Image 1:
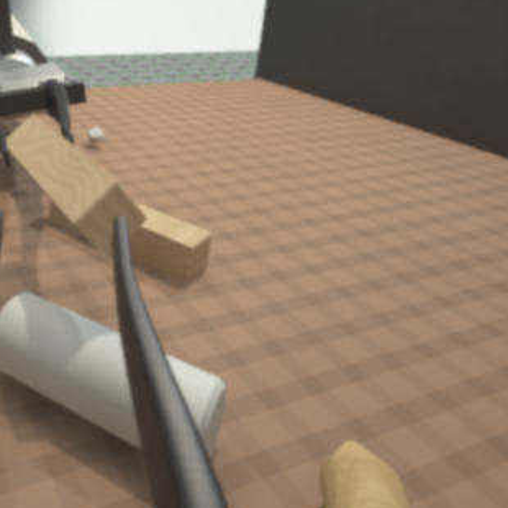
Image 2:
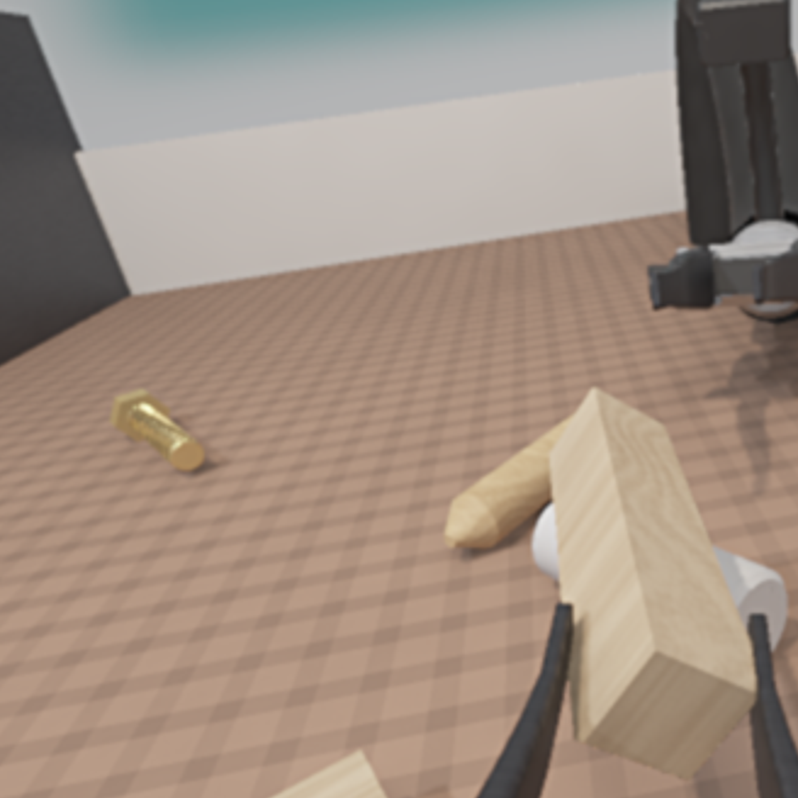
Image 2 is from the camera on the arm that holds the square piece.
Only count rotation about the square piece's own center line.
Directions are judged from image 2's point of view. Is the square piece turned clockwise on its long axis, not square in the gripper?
Yes
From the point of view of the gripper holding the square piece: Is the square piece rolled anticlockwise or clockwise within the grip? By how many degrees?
Clockwise, 32 degrees
